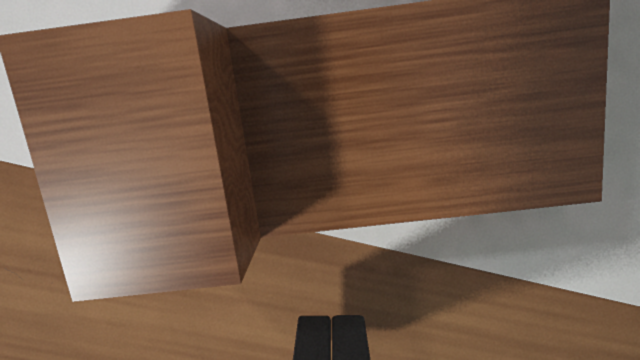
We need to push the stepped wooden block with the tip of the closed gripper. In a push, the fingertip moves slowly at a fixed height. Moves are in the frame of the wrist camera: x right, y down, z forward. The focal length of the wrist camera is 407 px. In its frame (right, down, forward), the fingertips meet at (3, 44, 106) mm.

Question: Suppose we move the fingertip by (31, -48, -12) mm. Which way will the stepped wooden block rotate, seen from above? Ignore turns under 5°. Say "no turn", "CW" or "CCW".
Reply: CCW
